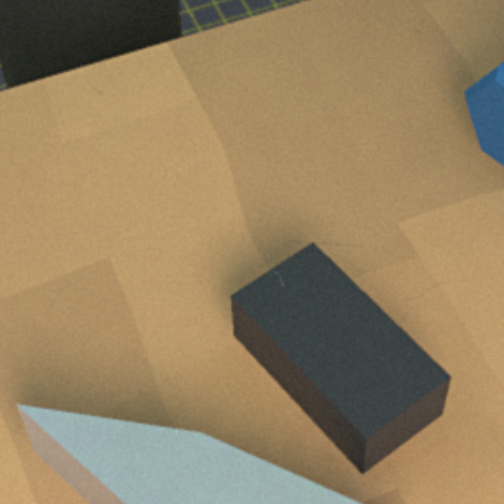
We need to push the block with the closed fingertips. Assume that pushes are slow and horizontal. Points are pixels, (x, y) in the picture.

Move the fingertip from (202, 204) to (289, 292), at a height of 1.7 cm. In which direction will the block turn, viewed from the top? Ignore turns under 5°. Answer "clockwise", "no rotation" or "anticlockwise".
no rotation
